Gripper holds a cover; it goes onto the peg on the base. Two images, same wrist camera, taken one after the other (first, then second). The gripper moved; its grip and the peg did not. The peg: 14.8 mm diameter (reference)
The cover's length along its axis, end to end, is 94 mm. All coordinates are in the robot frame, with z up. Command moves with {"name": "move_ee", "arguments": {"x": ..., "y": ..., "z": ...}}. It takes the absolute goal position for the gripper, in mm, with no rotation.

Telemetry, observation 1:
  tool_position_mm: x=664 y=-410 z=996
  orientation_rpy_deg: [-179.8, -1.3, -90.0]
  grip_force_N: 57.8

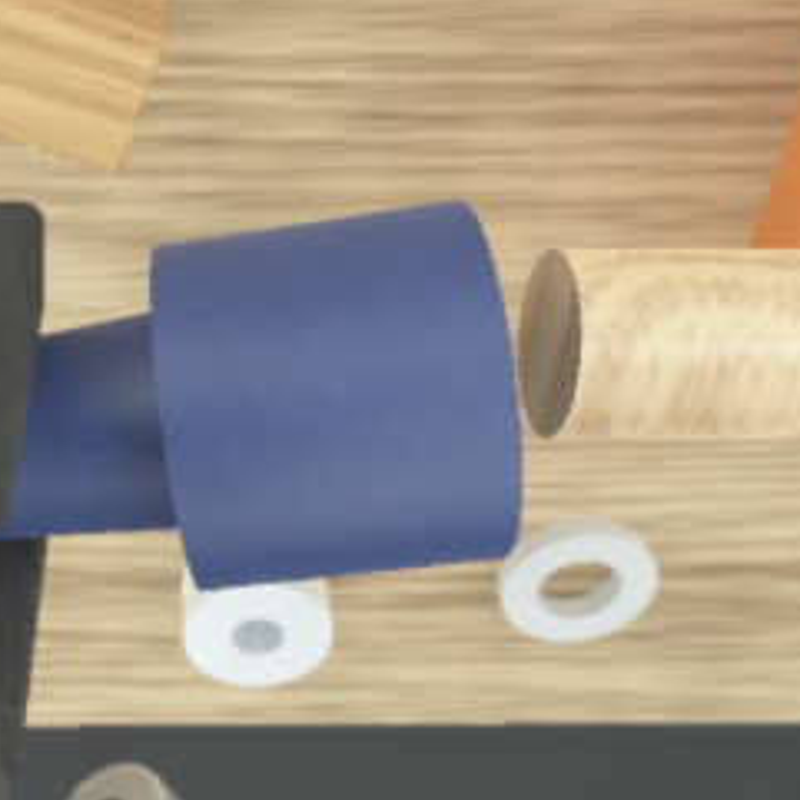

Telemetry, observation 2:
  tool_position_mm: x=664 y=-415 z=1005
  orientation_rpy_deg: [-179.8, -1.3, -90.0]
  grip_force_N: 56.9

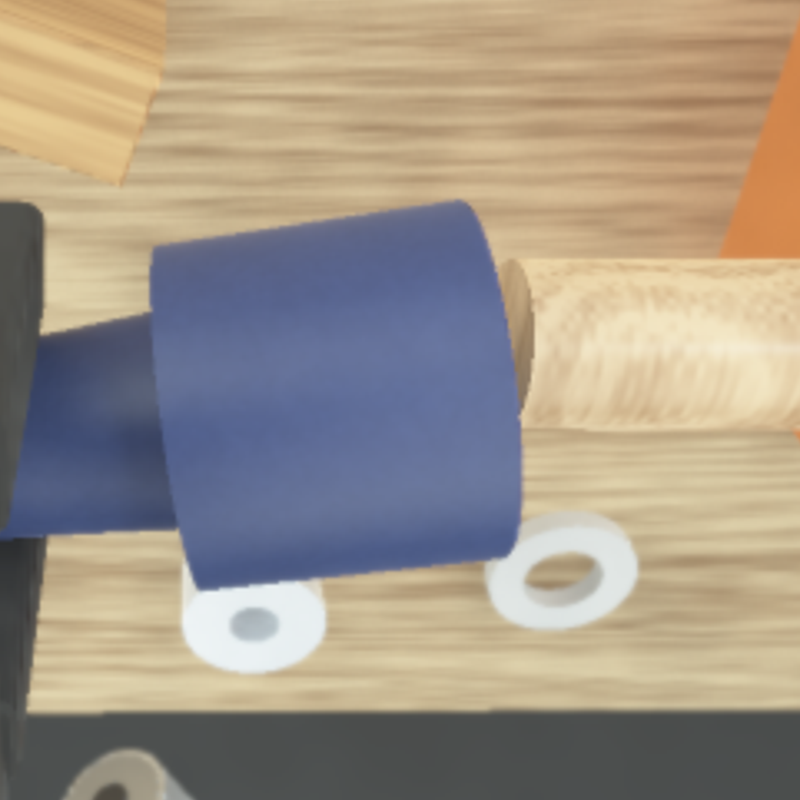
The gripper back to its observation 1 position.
{"name": "move_ee", "arguments": {"x": 664, "y": -410, "z": 996}}
